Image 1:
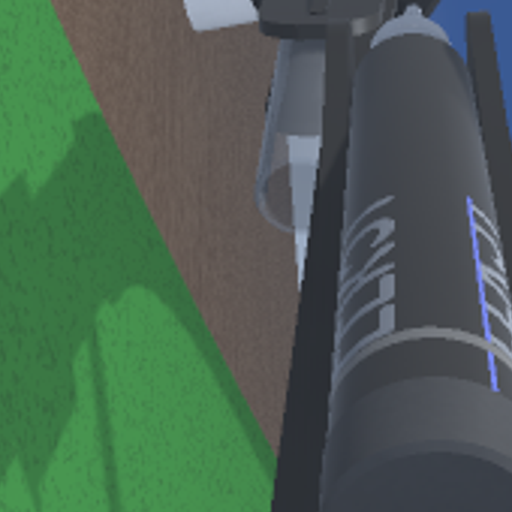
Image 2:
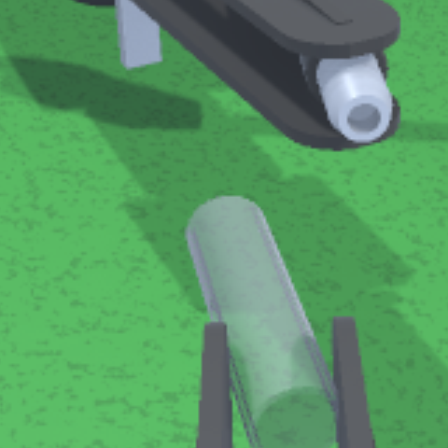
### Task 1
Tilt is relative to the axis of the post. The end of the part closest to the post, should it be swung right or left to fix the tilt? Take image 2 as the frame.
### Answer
It should be swung right.

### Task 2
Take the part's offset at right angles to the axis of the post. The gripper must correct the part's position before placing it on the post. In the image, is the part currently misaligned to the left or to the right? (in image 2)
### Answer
To the left

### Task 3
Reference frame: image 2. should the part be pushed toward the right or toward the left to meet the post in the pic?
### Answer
toward the right

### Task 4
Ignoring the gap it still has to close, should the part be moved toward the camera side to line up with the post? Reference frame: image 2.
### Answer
Yes
